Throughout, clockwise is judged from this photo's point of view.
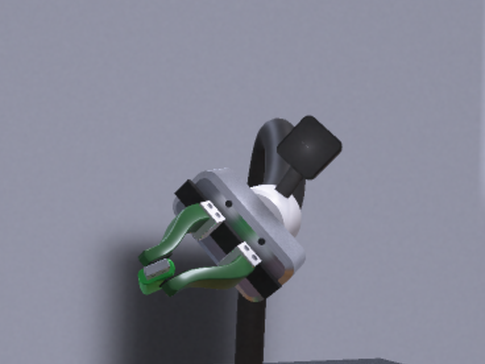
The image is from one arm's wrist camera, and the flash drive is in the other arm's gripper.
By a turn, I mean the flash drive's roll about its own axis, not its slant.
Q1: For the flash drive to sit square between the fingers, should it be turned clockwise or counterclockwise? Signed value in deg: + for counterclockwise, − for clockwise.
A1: 15.6
